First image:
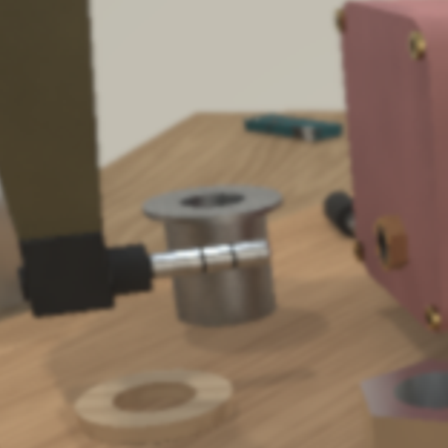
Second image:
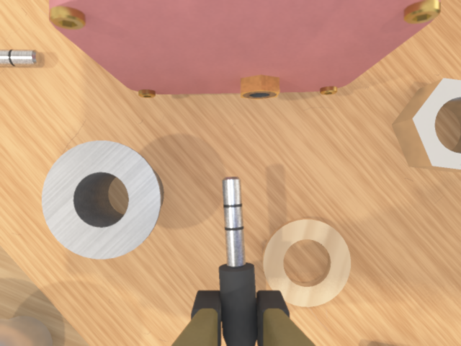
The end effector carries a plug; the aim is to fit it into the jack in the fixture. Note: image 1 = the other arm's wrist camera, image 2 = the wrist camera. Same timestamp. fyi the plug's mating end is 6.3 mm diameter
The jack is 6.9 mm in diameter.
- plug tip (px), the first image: [269, 251]
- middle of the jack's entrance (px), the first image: [382, 244]
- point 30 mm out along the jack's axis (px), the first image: [264, 258]
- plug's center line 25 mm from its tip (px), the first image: [168, 264]
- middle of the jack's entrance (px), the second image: [259, 95]
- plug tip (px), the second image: [231, 176]
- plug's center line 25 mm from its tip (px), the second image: [235, 251]
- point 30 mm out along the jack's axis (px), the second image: [261, 185]
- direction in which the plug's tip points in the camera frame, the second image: [-0.06, -1.00, 0.00]
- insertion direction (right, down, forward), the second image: [-0.02, -1.00, 0.00]
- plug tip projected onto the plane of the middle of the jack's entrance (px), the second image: [229, 96]
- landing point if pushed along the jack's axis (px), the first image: [372, 238]

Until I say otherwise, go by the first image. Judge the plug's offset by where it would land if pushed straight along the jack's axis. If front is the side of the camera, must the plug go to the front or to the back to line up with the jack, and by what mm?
To the front, 9.7 mm.

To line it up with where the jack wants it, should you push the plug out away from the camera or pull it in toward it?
Pull in

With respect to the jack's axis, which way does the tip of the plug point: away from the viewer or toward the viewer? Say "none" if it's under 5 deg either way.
none

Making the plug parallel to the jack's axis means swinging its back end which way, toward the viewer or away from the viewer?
away

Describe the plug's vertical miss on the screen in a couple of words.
Too far up

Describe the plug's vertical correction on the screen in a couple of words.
Move it down
